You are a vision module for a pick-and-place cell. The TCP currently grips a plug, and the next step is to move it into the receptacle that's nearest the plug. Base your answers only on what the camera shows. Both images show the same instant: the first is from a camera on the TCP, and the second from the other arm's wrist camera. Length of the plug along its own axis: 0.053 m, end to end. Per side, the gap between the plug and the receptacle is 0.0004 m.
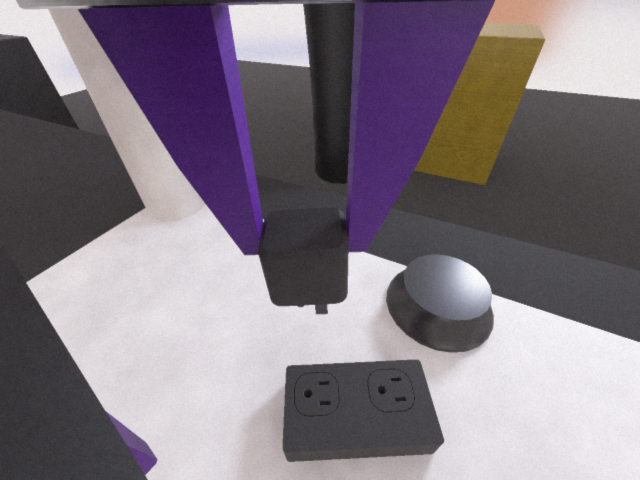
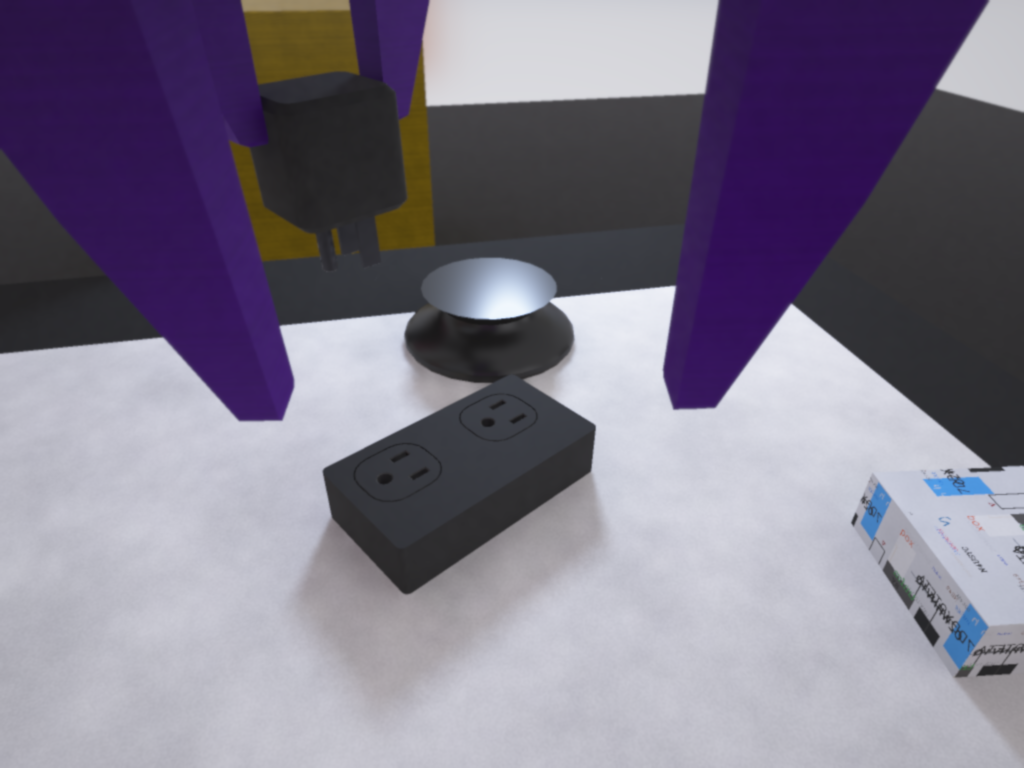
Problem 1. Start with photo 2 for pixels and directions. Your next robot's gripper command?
Shift the plug 7.9 mm right and 13.8 mm closer to the camera. Then push it straight in.
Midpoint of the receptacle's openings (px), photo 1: [316, 393]
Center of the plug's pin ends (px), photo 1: [311, 303]
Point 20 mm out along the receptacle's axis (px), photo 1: [315, 380]
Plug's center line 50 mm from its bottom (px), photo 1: [303, 232]
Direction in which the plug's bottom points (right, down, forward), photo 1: [0.05, 0.74, 0.67]
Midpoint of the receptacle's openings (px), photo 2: [398, 470]
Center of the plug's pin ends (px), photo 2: [347, 263]
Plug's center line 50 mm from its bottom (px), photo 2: [317, 97]
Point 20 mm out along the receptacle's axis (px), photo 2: [393, 428]
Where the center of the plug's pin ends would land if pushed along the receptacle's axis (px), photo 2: [373, 450]
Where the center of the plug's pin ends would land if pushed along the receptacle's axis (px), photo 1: [315, 369]
